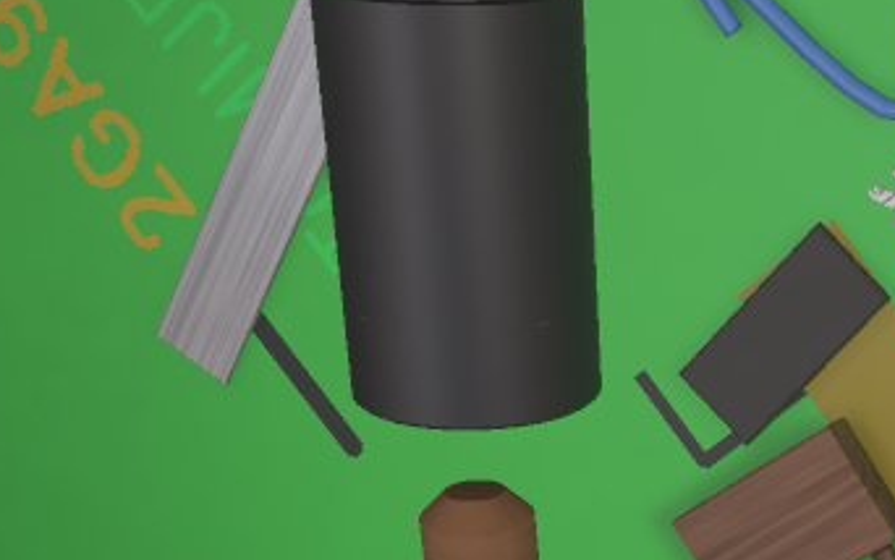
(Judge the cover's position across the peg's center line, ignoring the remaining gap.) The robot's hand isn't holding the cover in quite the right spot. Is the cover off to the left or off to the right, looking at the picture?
It's off to the right.
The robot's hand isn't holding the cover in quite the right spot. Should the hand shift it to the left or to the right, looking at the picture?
It should shift it to the left.
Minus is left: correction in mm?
-0.9 mm
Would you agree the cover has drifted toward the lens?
No
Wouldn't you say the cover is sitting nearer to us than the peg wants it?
No
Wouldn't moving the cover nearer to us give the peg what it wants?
Yes
